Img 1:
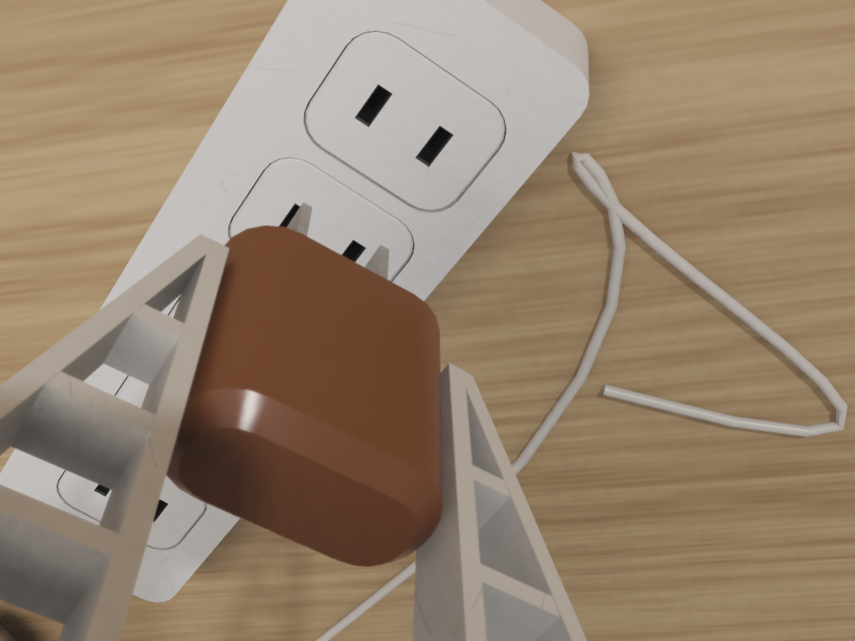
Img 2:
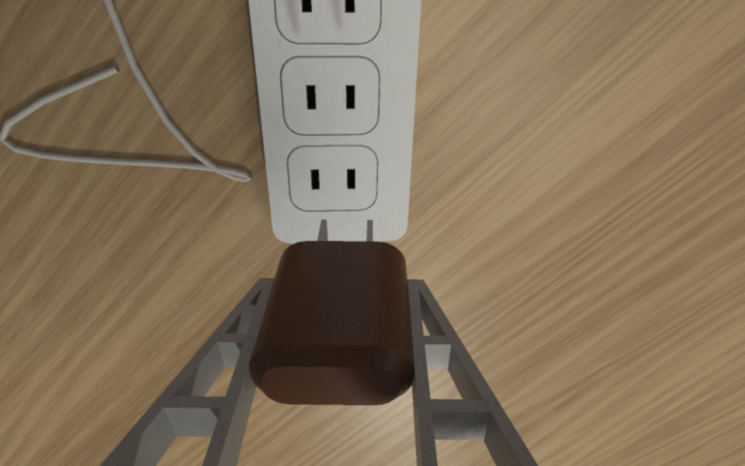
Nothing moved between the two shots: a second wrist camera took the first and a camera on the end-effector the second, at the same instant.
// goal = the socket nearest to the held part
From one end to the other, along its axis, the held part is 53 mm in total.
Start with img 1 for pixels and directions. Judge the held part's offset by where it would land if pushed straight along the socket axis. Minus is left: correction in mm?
4.6 mm

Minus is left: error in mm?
-4.6 mm

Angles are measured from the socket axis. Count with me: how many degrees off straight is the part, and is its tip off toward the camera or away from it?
2.6 degrees, away from the camera.

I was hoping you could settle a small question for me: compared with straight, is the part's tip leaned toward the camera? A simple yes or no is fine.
No

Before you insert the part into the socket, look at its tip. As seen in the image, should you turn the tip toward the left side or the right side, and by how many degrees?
The right side, 5.9 degrees

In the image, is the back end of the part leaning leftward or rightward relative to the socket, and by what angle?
Rightward, 5.9°

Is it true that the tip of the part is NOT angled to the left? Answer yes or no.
no
